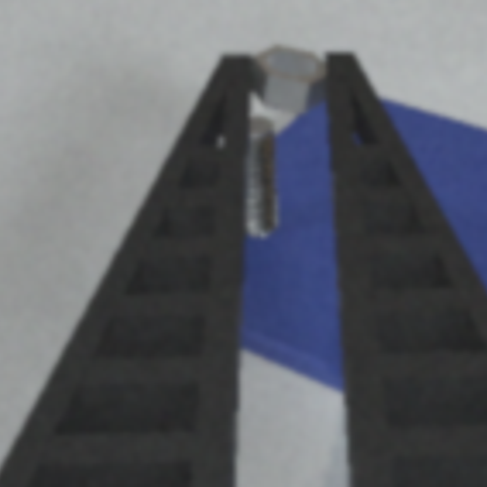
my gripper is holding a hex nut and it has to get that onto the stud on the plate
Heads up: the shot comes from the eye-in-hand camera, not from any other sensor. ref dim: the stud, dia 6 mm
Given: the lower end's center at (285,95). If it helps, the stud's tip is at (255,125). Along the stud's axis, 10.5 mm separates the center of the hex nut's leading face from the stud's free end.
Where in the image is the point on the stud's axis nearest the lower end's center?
(253,64)

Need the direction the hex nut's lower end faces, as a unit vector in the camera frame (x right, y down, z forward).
[-0.19, 0.90, 0.39]

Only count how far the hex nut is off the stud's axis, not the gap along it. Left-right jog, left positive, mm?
4.5 mm

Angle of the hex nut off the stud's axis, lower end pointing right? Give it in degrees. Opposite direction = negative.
-11.7

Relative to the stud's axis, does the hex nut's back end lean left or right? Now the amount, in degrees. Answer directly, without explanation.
right, 11.7°

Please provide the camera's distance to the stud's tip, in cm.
17.1 cm

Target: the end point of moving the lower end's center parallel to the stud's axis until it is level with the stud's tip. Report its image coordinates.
(287,157)

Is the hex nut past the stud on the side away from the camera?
No

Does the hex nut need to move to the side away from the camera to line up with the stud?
Yes

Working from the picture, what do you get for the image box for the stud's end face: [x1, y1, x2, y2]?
[236, 114, 274, 135]

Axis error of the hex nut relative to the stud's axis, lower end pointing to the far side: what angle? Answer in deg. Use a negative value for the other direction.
-2.3
